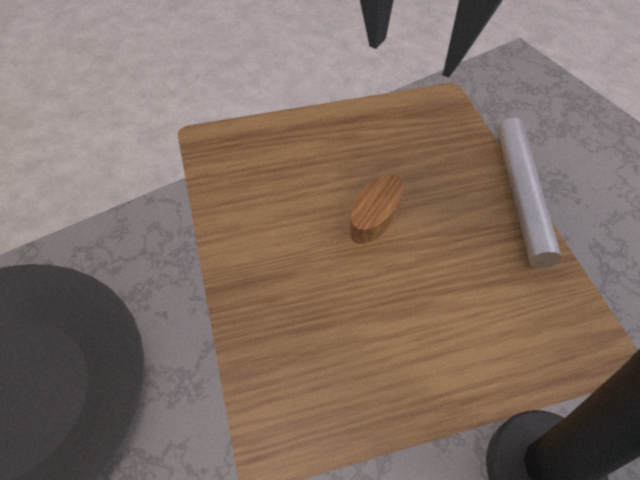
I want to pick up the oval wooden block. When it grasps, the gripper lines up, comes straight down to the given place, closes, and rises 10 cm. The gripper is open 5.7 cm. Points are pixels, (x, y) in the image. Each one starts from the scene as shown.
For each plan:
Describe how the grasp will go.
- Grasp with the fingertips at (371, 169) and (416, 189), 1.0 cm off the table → It slips out as the fingers close.
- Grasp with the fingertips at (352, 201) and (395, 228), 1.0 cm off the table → It's held firmly, and lifts cleanly.
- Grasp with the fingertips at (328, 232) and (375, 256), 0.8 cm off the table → It slips out as the fingers close.
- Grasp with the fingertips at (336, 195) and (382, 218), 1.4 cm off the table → A finger hits the oval wooden block on the way in.
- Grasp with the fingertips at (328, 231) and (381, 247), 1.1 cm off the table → It slips out as the fingers close.
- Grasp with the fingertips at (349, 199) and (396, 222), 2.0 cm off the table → It's held firmly, and lifts cleanly.
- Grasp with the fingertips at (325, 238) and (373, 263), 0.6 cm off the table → The fingers miss it, and close on air.
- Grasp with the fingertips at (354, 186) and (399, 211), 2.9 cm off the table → The fingers miss it, and close on air.
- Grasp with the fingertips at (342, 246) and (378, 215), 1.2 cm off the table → A finger hits the oval wooden block on the way in.
